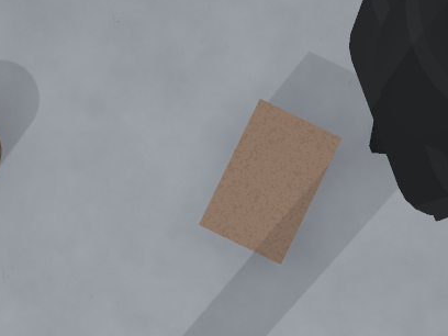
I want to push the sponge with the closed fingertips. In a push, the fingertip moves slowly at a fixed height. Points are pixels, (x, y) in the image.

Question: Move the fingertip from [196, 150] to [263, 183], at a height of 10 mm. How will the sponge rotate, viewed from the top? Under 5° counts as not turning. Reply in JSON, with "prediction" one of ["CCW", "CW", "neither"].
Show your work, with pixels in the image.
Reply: In the image, it goes mostly right.
The center of mass is at [270, 184].
The push's line passes through the center of mass.
Pushing right, through the center of mass, slides it with almost no turn.
Answer: {"prediction": "neither"}
